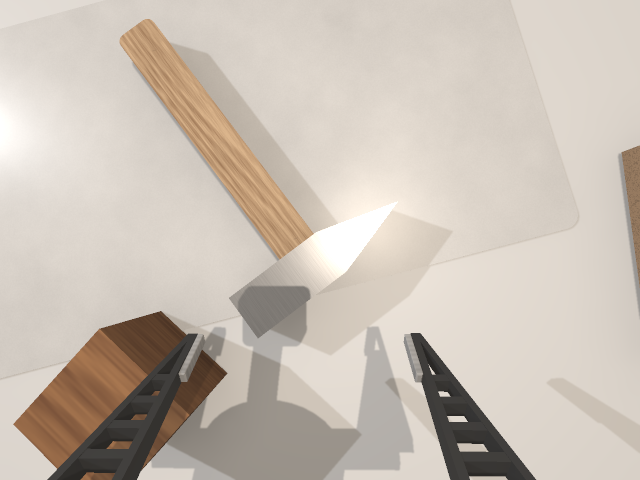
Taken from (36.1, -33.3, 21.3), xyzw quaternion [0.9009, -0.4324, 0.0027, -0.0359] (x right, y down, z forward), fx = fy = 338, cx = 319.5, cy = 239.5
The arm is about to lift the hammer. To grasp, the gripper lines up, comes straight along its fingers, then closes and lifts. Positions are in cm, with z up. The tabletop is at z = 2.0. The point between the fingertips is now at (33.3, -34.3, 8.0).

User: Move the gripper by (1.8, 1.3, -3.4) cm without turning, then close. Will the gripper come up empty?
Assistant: Yes

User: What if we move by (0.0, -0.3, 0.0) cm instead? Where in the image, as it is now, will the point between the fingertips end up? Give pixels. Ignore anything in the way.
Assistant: (309, 342)

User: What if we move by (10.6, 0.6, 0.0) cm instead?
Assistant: (460, 117)

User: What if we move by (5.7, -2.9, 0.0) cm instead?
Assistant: (453, 268)

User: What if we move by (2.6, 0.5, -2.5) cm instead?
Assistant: (334, 274)

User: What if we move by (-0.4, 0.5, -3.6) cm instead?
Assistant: (297, 321)

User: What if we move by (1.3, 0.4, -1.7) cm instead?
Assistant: (317, 299)

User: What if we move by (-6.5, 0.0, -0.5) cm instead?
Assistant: (200, 465)
